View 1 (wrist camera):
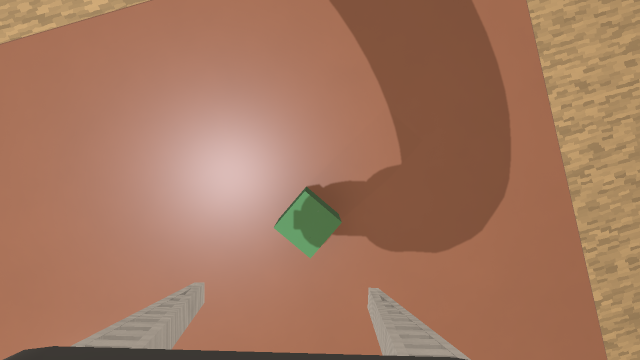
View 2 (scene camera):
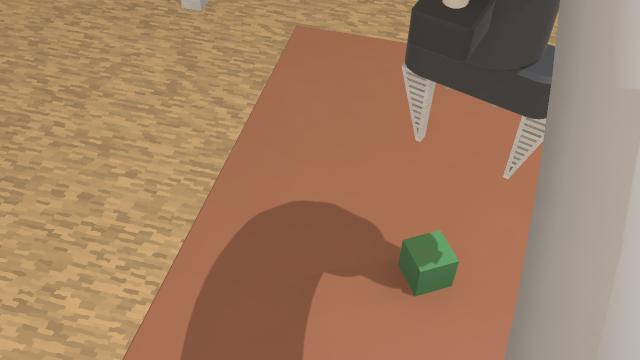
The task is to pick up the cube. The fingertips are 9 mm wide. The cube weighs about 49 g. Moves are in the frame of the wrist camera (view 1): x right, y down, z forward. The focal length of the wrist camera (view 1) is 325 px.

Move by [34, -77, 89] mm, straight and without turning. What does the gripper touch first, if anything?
Nothing

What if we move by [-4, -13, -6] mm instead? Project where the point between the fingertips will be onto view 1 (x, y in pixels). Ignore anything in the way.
[274, 267]

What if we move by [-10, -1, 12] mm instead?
[268, 283]

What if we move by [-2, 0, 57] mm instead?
[292, 261]

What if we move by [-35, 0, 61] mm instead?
[238, 259]

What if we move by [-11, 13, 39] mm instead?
[273, 294]

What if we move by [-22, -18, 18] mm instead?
[244, 245]

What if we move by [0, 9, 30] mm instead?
[292, 292]

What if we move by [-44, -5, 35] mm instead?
[210, 262]
